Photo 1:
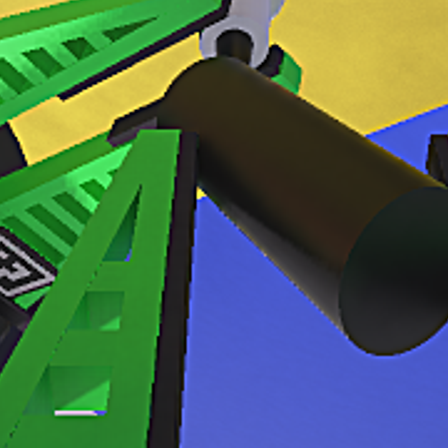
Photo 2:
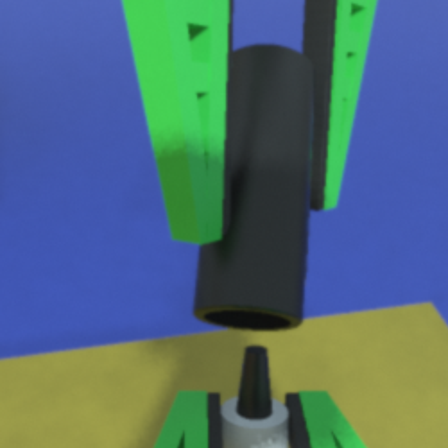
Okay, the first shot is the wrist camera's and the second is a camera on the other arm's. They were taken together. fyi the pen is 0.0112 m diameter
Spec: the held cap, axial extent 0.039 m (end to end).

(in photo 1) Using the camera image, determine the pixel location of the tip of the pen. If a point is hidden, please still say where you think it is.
[233, 87]
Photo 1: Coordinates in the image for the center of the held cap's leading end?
[211, 113]
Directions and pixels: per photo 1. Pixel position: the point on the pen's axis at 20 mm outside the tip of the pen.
[231, 198]
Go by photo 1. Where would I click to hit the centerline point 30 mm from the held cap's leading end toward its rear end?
[351, 223]
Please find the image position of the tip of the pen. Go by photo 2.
[256, 349]
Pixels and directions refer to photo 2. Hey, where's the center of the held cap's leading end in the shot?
[247, 320]
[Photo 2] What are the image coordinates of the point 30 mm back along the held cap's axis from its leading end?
[261, 127]
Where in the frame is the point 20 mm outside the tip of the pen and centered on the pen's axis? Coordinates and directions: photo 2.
[260, 211]
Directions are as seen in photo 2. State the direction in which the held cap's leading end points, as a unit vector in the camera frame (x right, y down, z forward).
[-0.10, 0.96, -0.26]
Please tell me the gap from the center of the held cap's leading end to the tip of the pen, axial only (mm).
5.3 mm
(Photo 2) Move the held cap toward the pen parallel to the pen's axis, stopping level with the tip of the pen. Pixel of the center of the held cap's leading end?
[246, 355]
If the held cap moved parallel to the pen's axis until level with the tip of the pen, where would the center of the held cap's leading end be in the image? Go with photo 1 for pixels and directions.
[212, 88]
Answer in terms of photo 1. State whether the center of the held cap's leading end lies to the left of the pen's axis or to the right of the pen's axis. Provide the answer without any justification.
left
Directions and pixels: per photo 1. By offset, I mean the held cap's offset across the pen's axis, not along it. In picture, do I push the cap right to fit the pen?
Yes
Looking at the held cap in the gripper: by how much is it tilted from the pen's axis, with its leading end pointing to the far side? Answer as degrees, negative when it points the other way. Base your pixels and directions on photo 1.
18
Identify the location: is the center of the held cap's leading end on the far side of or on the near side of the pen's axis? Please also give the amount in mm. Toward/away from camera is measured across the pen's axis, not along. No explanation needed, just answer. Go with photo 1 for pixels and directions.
far side, 0.2 mm
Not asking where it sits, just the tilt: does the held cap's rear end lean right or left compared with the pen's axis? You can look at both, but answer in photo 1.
right
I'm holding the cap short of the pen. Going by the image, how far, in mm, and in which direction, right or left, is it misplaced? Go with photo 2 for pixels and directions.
1.4 mm, left
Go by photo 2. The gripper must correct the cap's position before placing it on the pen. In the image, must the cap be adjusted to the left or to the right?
To the right
